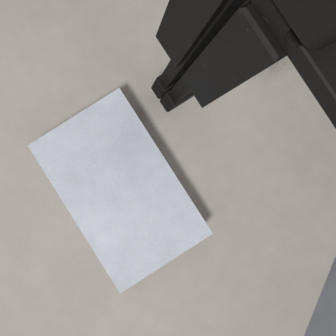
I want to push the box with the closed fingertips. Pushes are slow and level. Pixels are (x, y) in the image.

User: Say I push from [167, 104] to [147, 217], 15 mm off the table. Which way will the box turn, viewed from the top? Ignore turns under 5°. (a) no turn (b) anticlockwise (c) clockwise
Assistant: c

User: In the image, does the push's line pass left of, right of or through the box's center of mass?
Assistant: Right of it

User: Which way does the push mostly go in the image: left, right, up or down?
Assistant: down
